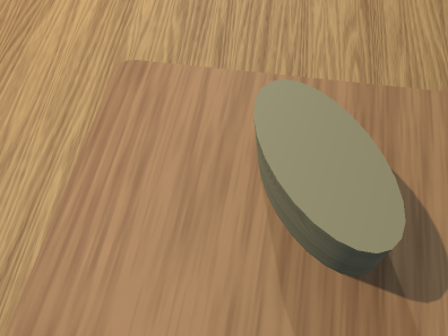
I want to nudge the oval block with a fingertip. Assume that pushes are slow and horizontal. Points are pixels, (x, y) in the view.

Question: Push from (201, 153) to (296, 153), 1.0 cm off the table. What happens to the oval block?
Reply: It slides, and turns clockwise by about 35° (seen from above).
